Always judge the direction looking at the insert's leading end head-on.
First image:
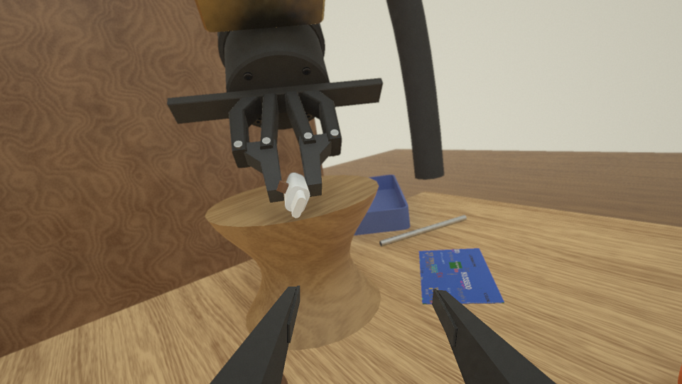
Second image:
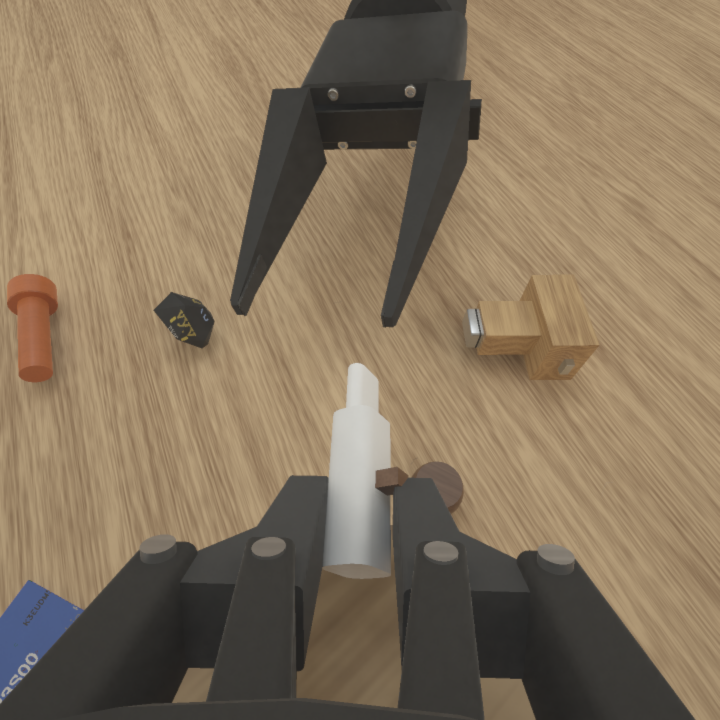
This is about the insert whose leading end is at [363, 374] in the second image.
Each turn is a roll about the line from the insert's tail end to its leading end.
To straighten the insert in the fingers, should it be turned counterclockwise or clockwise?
counterclockwise
